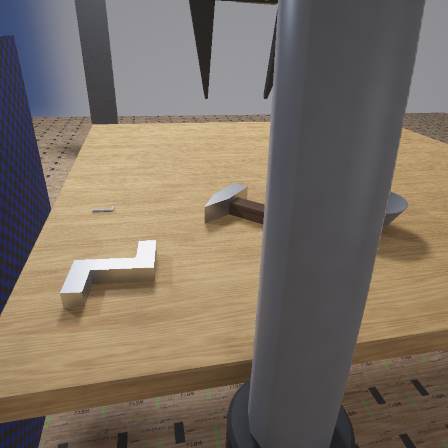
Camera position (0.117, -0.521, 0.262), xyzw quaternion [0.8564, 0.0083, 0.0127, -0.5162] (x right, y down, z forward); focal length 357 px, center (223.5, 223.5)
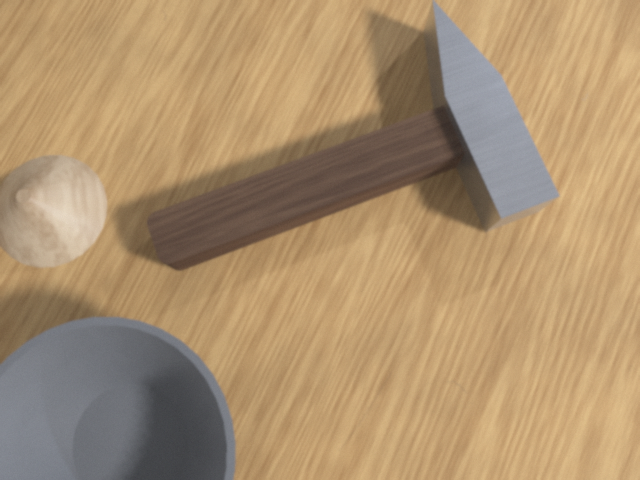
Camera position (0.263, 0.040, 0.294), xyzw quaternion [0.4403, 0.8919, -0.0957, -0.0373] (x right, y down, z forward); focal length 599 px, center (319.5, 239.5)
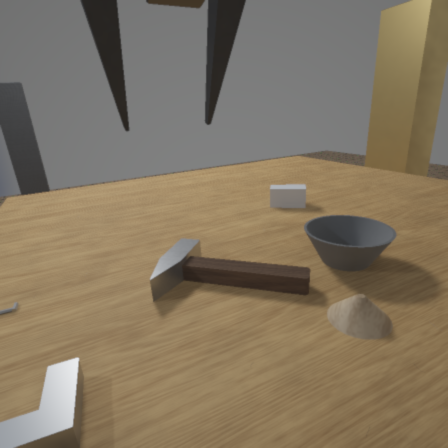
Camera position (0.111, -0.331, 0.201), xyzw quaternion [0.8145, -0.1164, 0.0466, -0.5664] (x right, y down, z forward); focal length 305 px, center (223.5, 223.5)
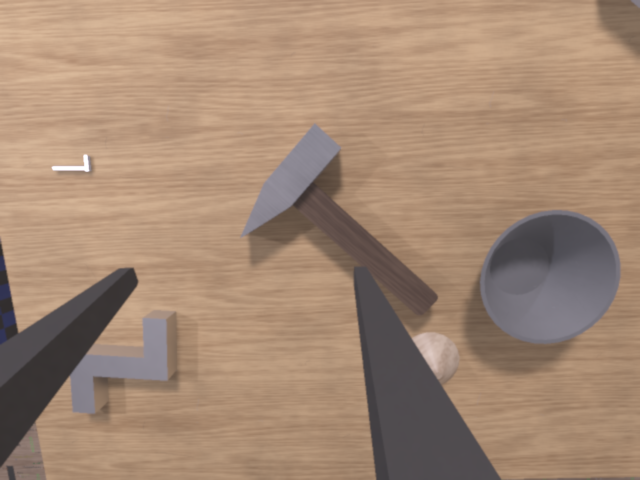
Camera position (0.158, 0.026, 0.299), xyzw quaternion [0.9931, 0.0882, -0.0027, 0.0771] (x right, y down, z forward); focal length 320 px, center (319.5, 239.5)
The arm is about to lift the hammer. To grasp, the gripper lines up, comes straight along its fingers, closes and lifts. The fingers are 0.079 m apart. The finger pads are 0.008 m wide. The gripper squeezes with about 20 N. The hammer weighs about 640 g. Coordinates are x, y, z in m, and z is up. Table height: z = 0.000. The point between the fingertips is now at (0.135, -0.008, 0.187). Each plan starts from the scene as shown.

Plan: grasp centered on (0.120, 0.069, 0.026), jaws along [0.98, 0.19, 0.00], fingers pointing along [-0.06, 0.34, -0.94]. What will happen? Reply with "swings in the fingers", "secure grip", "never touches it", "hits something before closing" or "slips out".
slips out

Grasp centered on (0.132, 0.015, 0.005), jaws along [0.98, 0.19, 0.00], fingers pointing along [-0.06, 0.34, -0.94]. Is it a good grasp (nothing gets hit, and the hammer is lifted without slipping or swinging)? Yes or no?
No

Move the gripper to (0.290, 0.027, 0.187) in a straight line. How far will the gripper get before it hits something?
All the way

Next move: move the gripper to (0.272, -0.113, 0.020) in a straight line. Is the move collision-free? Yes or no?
Yes
